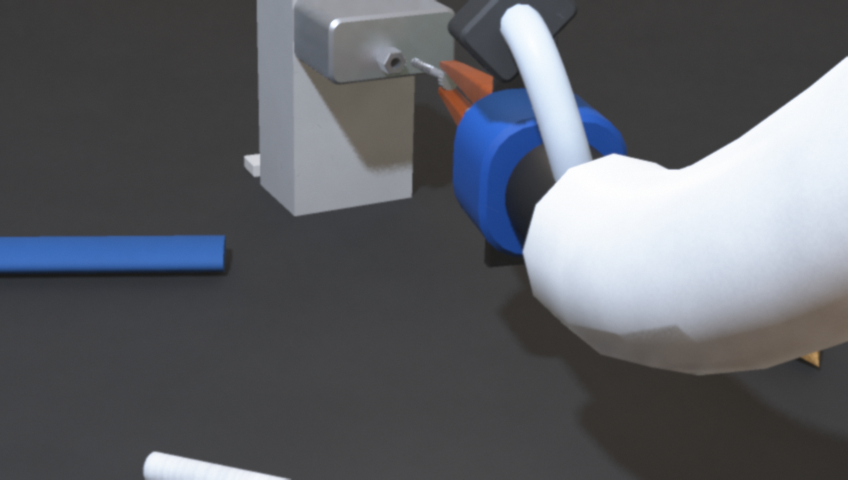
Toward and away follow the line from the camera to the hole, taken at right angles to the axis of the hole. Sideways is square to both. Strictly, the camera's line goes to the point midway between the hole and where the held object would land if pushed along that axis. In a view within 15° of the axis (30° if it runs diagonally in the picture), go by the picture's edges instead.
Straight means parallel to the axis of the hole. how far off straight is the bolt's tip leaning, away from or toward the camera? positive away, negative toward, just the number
-5°

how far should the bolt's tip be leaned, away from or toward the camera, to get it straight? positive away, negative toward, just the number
+5°

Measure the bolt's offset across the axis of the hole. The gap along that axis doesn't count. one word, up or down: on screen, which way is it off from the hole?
up

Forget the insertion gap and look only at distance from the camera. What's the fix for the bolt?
Move it toward the camera.

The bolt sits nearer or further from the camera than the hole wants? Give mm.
Further, 6.9 mm.

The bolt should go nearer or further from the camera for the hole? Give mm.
Nearer, 6.9 mm.

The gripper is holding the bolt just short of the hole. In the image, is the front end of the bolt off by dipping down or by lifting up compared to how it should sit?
down

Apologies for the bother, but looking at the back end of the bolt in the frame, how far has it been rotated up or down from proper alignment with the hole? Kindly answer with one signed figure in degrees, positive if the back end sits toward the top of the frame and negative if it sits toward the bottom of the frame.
+3°

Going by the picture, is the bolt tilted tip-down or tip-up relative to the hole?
tip-down
